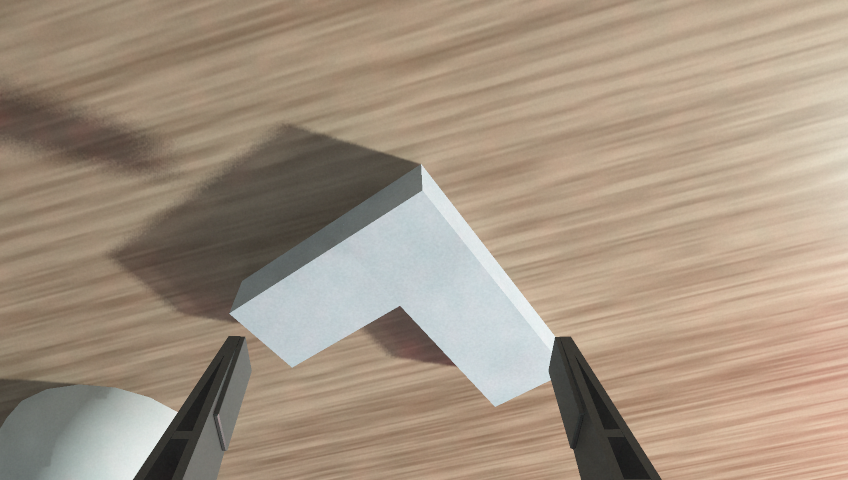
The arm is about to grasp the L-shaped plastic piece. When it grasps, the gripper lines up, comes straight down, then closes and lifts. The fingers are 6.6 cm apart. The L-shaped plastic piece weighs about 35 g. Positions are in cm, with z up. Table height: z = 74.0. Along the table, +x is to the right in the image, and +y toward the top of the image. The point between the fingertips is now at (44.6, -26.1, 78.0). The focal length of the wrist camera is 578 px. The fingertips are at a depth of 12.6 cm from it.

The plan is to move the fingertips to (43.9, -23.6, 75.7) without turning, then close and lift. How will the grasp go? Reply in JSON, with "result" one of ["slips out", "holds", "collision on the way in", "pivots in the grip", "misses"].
{"result": "misses"}

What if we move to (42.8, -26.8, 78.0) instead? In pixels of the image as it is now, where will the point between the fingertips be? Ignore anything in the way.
(320, 380)

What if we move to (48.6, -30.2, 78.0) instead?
(561, 469)
